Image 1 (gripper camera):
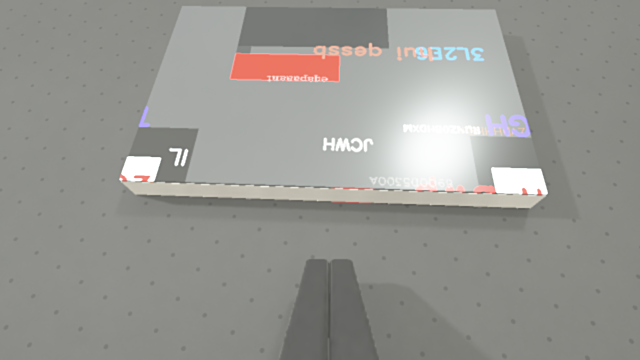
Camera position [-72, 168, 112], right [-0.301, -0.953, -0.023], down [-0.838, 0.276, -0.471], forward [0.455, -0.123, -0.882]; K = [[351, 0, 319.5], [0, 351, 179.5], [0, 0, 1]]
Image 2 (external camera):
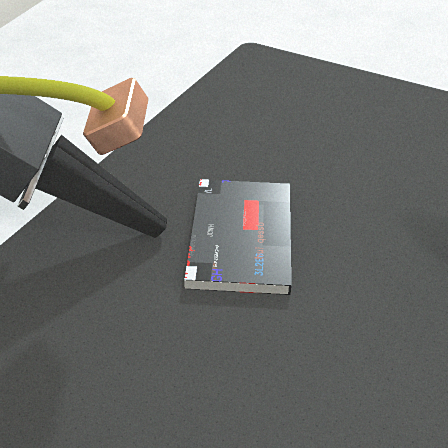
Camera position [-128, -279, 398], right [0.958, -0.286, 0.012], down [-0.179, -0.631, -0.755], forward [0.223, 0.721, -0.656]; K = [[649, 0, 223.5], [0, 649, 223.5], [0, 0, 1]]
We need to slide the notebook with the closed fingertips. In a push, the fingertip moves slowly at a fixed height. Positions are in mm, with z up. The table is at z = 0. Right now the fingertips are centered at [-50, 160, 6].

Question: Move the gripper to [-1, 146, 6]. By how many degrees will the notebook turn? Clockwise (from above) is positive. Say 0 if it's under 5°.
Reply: 0

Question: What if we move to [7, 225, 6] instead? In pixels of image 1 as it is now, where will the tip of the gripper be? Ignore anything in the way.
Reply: [101, 177]
